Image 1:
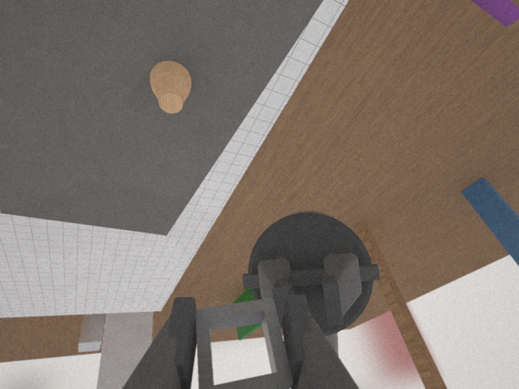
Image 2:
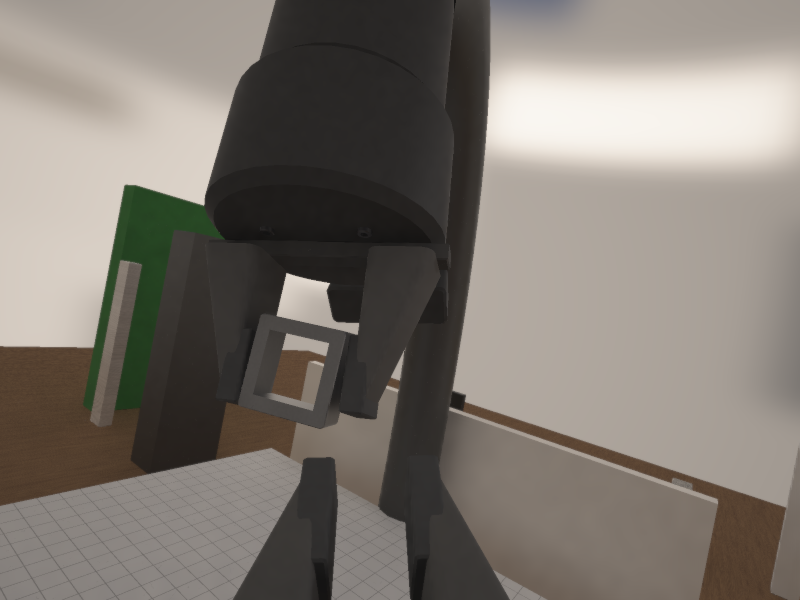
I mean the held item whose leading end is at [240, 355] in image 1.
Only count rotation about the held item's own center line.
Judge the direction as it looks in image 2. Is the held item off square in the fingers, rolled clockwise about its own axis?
yes

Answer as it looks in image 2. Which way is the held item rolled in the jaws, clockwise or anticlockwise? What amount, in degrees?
9 degrees clockwise
